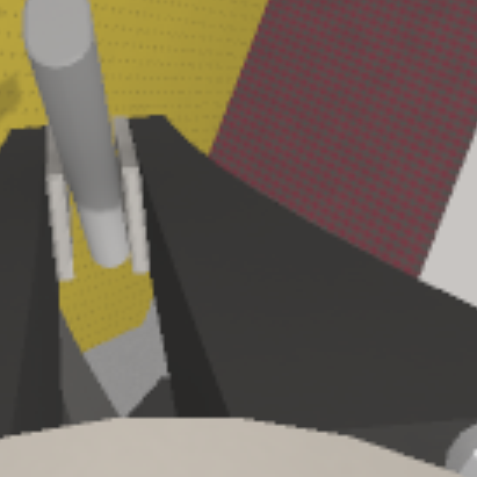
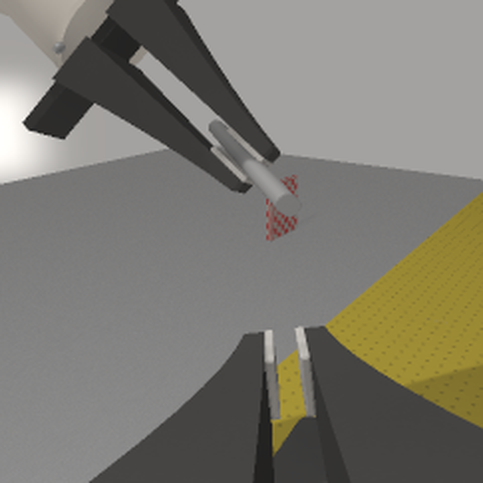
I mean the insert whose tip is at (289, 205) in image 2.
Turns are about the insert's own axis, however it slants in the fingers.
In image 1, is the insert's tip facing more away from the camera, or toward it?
Away
